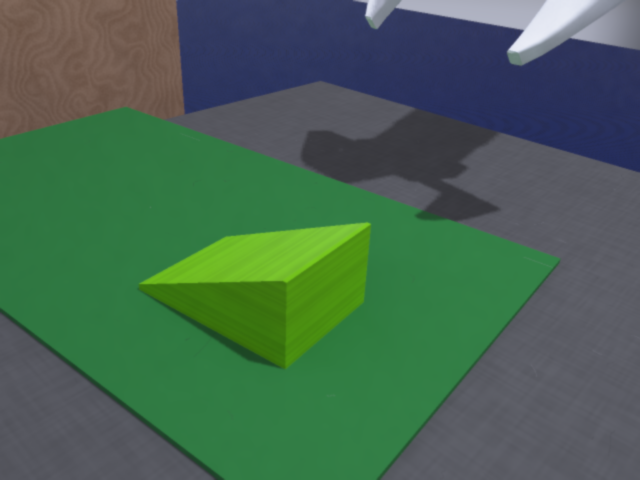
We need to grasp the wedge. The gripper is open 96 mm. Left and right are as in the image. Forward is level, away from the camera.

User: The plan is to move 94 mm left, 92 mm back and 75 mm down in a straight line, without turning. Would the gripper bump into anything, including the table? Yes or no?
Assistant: Yes
